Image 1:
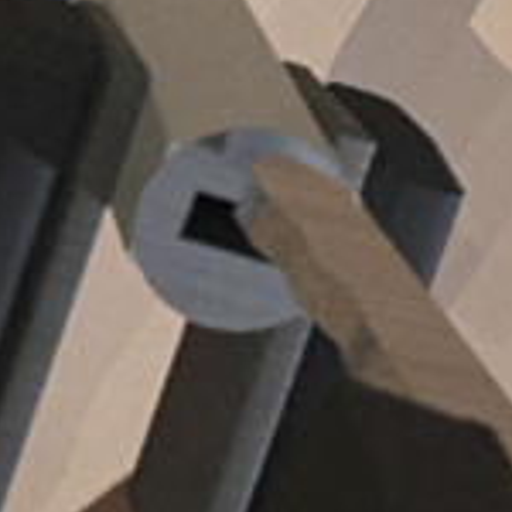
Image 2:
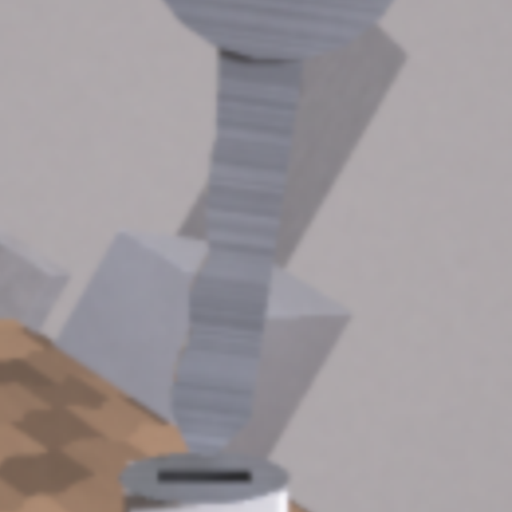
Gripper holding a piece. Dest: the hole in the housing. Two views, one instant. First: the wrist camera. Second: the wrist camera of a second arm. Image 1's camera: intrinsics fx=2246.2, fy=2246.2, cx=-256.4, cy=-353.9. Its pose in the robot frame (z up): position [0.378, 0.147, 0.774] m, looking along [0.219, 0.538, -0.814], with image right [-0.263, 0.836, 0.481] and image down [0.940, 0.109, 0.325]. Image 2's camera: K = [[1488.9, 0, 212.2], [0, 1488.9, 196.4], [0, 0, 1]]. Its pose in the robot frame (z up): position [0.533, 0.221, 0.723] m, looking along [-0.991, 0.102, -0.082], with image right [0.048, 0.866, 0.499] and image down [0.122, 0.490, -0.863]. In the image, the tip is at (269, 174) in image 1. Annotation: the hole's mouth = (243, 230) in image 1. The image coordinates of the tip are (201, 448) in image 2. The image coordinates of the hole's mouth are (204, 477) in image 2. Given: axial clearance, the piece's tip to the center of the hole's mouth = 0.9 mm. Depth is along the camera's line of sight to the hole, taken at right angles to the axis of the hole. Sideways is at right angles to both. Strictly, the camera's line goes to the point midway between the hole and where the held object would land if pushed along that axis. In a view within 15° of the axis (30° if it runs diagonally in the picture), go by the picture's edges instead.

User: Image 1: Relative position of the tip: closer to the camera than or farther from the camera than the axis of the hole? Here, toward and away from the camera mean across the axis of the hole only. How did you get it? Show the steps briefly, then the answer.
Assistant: Image 1: tip at (269, 174), hole at (243, 230)
Image 2: tip at (201, 448), hole at (204, 477)
Let g be the gap along the axis, d the offset away from image 1's camera, and s the offset to the right in image 1
s ≈ 2.6 mm
In image 1 it looks -2.2 mm out along the axis: 0.5 g + 0.87 d - 0.02 s = -2.2
In image 2 it looks 2.1 mm out along the axis: 0.95 g - 0.22 d + 0.21 s = 2.1
Solving: g = 0.9 mm, d = -3.0 mm
So: Closer
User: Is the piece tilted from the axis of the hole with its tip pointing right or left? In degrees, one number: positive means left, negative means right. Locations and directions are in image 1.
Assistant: 6
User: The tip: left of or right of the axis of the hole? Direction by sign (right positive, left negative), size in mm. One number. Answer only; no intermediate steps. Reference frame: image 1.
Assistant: 2.6
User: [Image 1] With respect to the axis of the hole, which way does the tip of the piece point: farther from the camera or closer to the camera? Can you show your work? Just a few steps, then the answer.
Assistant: If it were straight, the piece would be seen about 29° from end-on
It's seen about 35° from end-on
Its rear end leans 35 - 29 = 6° farther from the camera, so its tip points closer to the camera
So: Closer
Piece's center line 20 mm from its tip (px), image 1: (420, 387)
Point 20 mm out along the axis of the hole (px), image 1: (335, 433)
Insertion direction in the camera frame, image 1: [0.00, -0.23, 0.97]
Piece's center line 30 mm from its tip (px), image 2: (258, 50)
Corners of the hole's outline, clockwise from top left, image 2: (158, 470), (250, 470), (251, 483), (156, 483)
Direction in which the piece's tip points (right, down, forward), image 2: [-0.14, 0.98, 0.13]
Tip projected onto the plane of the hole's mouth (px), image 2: (201, 460)
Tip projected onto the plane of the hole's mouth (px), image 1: (265, 166)
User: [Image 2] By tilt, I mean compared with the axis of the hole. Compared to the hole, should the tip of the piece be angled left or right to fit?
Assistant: Right.
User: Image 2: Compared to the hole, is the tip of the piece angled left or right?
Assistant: Left.
